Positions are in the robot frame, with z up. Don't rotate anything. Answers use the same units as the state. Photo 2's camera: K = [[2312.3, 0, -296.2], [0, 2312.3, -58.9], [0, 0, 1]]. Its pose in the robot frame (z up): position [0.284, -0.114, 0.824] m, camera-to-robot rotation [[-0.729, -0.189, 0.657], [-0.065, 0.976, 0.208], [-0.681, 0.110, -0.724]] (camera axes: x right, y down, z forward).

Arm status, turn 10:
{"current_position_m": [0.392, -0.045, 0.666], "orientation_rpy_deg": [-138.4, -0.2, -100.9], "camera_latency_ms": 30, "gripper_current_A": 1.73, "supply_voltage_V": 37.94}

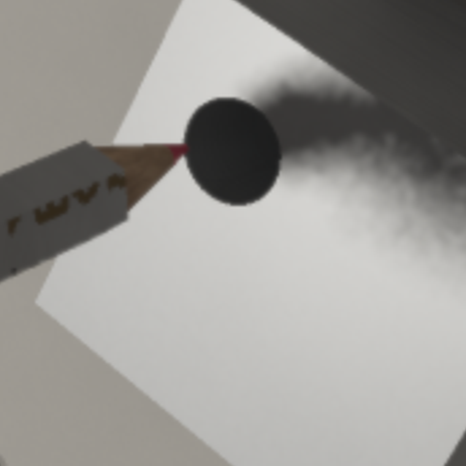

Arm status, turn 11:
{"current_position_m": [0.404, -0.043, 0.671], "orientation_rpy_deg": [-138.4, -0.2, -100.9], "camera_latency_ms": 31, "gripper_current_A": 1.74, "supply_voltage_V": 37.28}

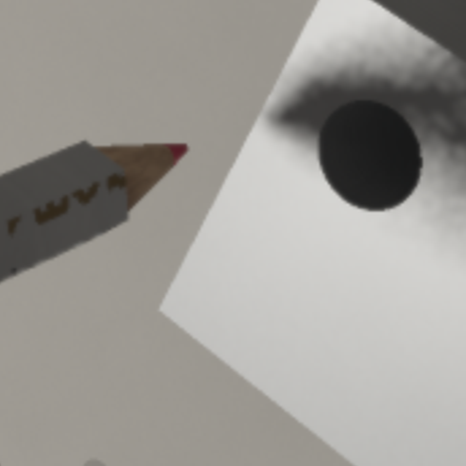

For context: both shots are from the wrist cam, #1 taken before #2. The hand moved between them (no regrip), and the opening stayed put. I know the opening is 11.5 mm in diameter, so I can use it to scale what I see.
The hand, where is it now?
[0.404, -0.043, 0.671]
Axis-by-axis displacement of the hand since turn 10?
[0.012, 0.002, 0.005]
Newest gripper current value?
1.74 A
